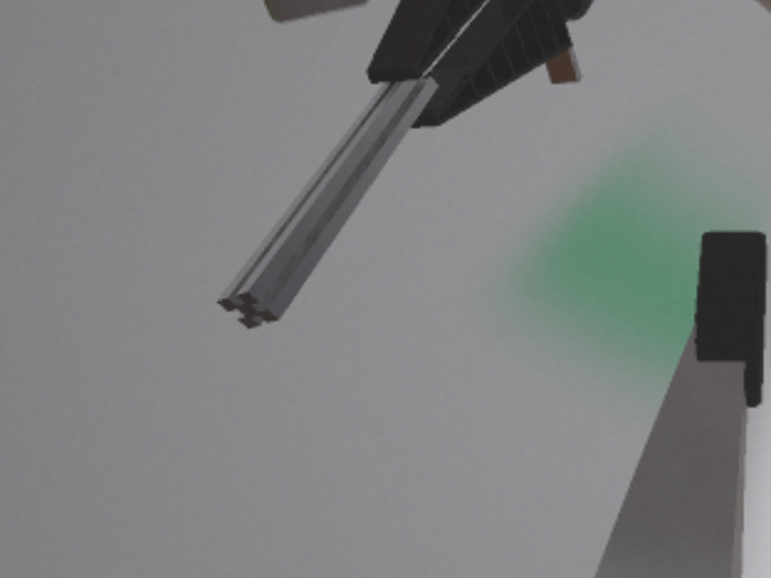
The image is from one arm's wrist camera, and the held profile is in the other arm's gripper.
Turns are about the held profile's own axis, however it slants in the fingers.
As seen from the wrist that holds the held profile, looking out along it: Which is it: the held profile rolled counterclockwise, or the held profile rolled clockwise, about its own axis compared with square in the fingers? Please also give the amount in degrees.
clockwise, 15 deg
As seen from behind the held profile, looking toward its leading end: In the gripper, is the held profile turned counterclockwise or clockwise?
clockwise
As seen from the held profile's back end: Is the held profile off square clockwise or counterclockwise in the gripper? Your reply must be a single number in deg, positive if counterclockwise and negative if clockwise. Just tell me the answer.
-15
